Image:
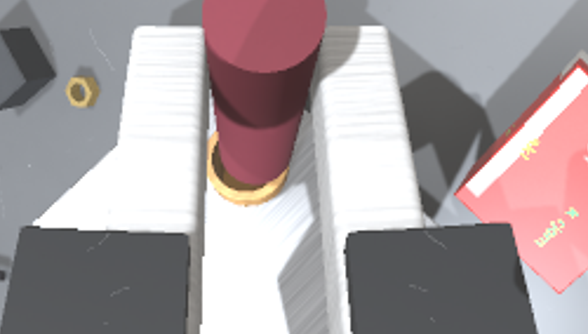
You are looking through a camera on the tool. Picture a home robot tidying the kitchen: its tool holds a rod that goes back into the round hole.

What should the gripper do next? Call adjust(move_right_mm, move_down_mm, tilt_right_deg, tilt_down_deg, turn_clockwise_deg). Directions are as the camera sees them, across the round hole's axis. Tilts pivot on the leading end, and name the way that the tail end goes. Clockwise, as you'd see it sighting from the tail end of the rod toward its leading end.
adjust(-3.6, -0.3, -3, 1, 0)
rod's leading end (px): [256, 149]
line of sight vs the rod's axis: 13°
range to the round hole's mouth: 23.2 cm

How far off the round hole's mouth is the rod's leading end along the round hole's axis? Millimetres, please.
Hard to tell from nearly end-on: roughly 0 to 21 mm. A side view would settle it.
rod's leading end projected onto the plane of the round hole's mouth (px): [258, 159]
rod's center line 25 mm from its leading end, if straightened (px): [251, 128]
